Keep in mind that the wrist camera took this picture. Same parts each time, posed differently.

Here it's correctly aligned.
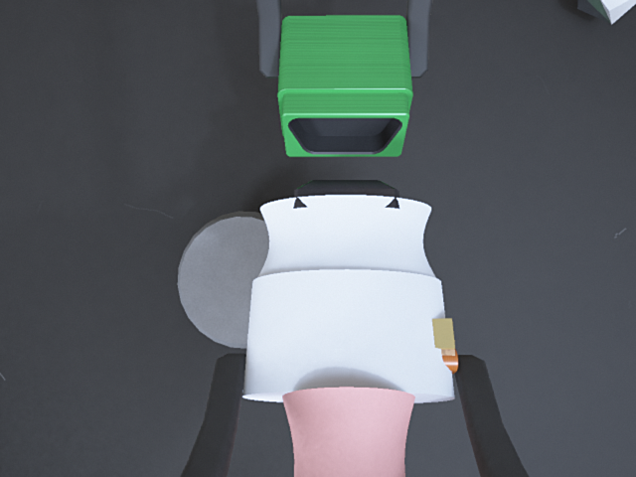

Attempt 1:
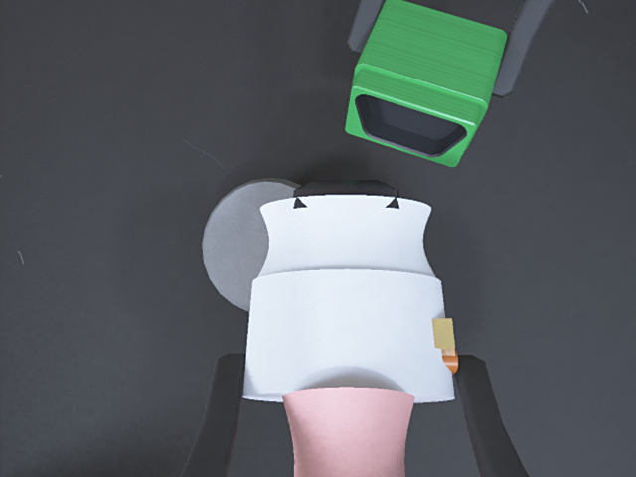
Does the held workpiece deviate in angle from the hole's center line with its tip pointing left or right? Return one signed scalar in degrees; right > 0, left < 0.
-19
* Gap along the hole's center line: 22.7 mm

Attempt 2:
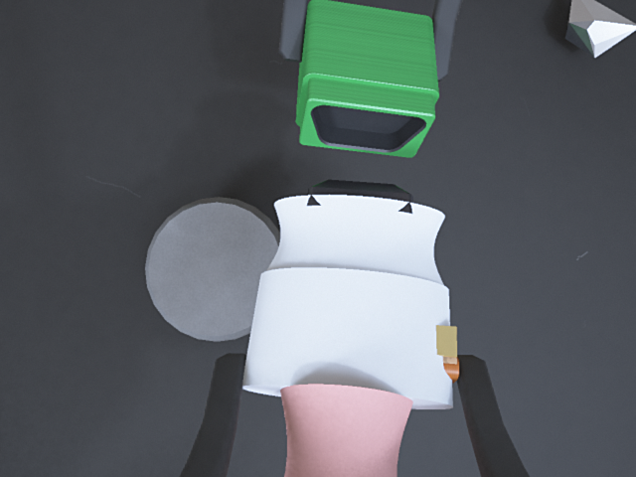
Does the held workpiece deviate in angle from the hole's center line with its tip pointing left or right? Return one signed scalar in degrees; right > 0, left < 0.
3
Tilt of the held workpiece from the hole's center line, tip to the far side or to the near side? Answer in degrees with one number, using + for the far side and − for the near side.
1
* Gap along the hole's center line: 16.9 mm

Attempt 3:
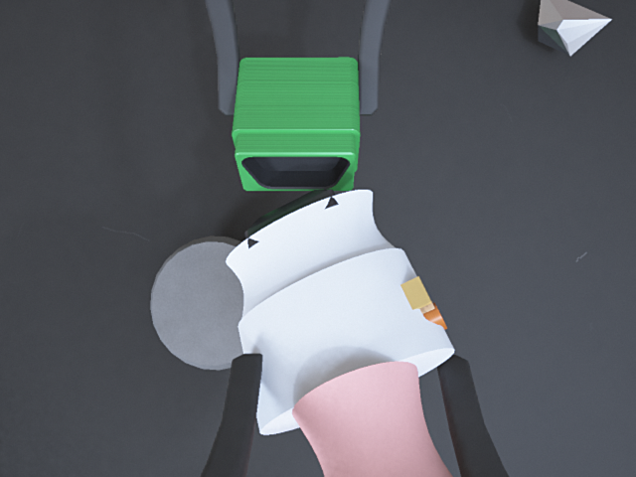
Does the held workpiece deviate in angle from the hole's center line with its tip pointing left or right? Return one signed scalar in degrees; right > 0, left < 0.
-16
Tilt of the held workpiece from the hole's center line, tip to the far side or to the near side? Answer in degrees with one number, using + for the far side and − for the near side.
11
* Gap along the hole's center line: 15.0 mm

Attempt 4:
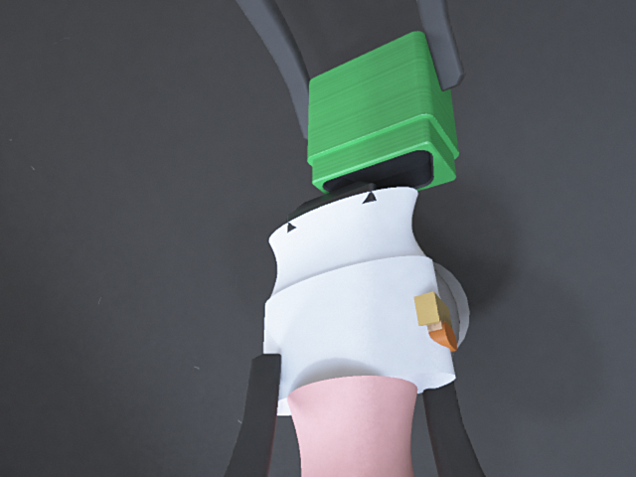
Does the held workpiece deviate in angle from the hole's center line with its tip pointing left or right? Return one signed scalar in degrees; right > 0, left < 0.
-3
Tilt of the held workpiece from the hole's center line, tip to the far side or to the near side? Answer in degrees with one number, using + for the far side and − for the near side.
7
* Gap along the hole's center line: 2.1 mm

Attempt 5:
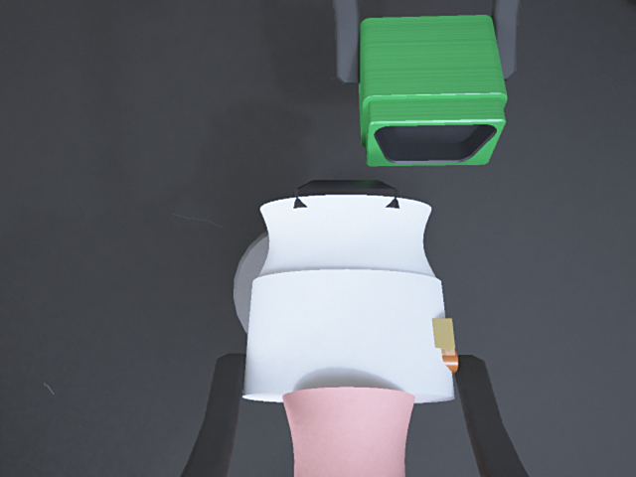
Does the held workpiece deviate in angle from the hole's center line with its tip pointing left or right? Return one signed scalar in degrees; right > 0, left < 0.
0
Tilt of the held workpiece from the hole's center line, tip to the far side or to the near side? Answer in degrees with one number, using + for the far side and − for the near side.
0
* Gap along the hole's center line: 10.7 mm

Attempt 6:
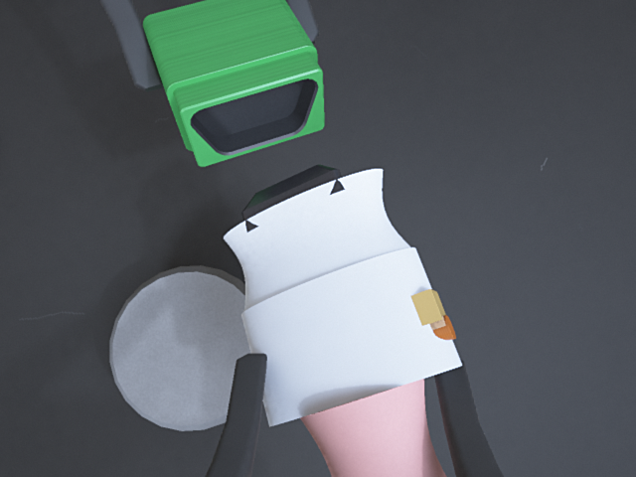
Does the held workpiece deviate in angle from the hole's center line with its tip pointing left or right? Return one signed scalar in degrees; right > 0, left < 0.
7
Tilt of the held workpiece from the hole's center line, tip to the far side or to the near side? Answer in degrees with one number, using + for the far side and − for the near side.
-15
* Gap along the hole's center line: 11.4 mm

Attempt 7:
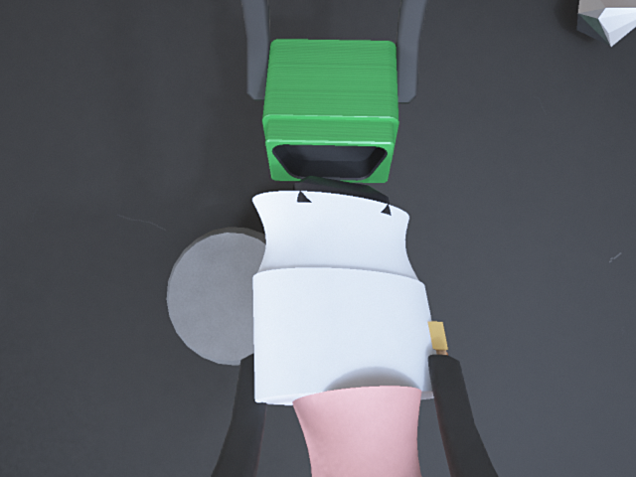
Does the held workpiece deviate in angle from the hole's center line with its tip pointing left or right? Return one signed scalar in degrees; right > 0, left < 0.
-7
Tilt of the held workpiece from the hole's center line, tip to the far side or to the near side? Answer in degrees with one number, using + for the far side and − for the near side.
0
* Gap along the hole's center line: 10.2 mm
